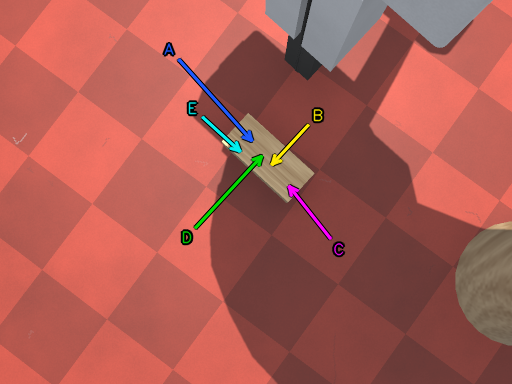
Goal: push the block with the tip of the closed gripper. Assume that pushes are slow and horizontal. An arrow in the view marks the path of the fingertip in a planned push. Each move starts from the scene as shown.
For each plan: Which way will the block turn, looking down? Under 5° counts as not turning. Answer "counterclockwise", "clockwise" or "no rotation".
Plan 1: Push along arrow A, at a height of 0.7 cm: no rotation
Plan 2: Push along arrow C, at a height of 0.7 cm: no rotation
